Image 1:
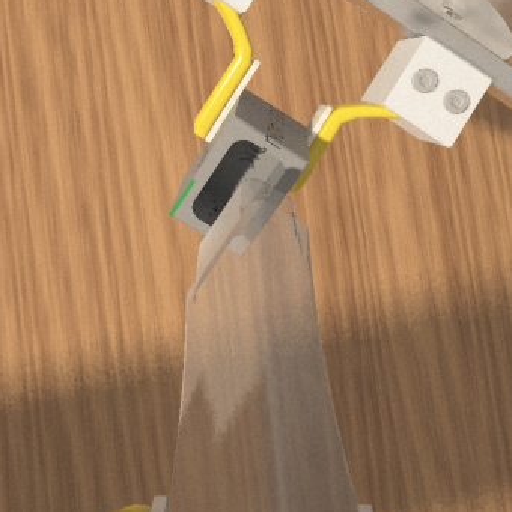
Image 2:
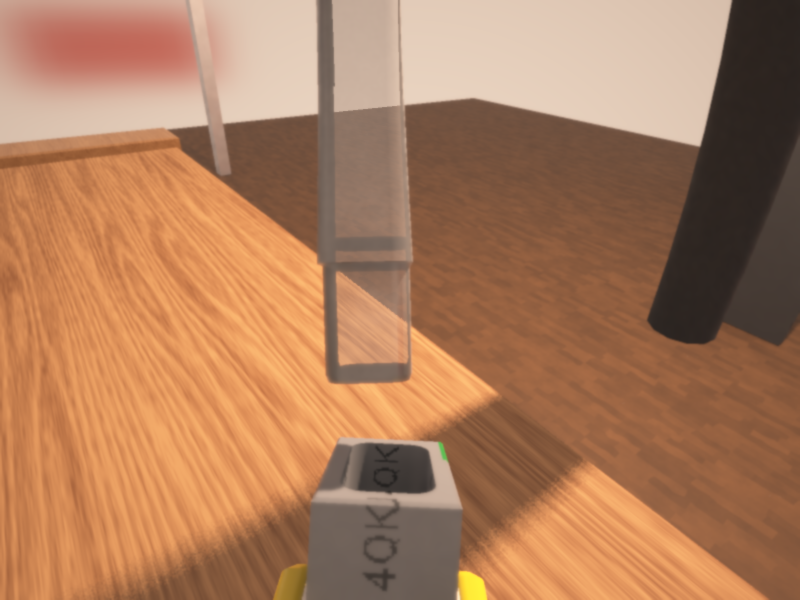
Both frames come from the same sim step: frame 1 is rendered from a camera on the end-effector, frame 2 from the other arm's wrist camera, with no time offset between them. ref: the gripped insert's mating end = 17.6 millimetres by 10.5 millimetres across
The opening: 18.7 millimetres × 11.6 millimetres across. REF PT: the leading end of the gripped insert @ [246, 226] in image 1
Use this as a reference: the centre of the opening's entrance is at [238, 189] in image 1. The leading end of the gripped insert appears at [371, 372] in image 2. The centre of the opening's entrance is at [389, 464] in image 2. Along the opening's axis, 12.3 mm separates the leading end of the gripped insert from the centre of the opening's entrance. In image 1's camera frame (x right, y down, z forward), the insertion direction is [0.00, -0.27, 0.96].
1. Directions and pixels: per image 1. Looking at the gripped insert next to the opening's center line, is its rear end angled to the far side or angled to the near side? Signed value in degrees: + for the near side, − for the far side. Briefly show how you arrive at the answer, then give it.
If it were straight, the gripped insert would be seen about 24° from end-on
It's seen about 26° from end-on
Its rear end leans 26 - 24 = 2° to the far side, so its tip points to the near side
Answer: -2
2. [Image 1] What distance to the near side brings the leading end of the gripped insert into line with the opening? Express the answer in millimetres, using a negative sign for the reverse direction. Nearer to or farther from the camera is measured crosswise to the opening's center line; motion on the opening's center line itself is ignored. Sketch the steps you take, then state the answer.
Image 1: tip at [246, 226], opening at [238, 189]
Image 2: tip at [371, 372], opening at [389, 464]
Let g be the gap along the axis, d the offset away from image 1's camera, and s the offset to the right in image 1
s ≈ 2.6 mm
In image 1 it looks 6.0 mm out along the axis: 0.37 g + 0.93 d - 0.02 s = 6.0
In image 2 it looks 11.7 mm out along the axis: 0.94 g + 0.3 d - 0.13 s = 11.7
Solving: g = 12.3 mm, d = 1.6 mm
Answer: 1.6
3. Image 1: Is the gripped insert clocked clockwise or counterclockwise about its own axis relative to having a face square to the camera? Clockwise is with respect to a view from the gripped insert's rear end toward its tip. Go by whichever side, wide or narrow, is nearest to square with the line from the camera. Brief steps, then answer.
Across its tip, its midline runs from [221, 212] to [270, 239]
Square to the camera, that would run from [217, 227] to [275, 225]
So it's rolled about 33° clockwise
Answer: Clockwise
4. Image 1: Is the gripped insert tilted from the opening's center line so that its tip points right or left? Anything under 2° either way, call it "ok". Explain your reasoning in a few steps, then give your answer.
Tip at [246, 226]
50 mm back along its center line: [251, 432]
If it were straight, that would be at [217, 419]
The difference has a component of 35.7 px right
At about 9.3 px/mm, that's 35.7 / 9.3 = 3.8 mm
Its rear end leans asin(3.8 / 50) = 4° that way, so its tip points left
Answer: Left
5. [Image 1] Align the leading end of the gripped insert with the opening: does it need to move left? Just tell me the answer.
Yes
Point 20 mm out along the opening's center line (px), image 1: [229, 234]
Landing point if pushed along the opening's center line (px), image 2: [366, 462]
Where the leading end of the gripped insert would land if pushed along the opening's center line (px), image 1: [250, 199]
